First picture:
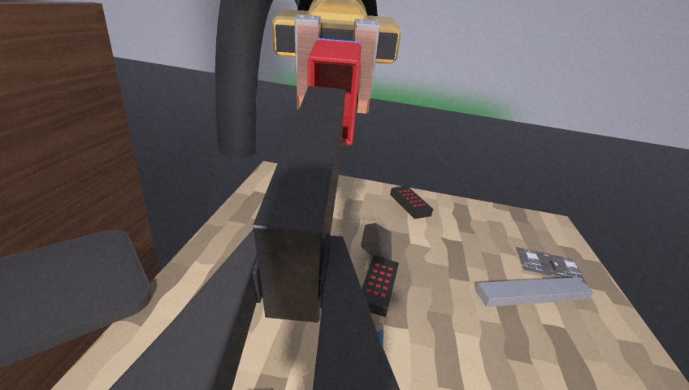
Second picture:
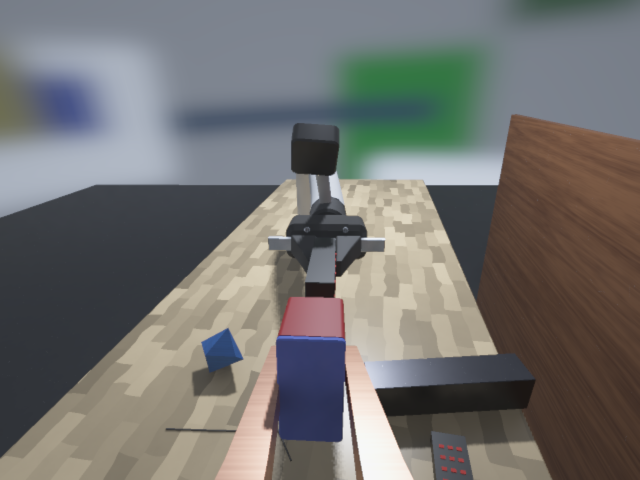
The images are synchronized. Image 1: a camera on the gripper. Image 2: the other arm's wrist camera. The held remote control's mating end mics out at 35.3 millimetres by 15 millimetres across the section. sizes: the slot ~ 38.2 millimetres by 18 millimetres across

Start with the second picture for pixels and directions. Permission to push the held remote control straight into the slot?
Yes. It's lined up and straight, so slide it straight in.
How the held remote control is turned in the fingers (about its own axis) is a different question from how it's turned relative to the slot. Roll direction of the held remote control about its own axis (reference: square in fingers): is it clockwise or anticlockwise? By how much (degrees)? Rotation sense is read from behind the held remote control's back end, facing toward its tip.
0°
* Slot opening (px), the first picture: (331, 104)
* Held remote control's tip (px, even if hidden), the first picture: (325, 126)
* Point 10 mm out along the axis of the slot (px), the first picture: (329, 113)
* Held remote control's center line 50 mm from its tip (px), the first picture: (308, 198)
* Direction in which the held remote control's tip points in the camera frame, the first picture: [0.06, -0.62, 0.79]
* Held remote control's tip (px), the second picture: (319, 313)
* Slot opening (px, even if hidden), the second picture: (315, 341)
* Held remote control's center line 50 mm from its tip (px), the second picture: (323, 276)
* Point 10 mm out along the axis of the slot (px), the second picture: (316, 329)
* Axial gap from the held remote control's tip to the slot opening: 24.8 mm
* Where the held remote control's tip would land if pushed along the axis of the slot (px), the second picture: (317, 340)
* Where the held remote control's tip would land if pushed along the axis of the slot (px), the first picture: (330, 103)
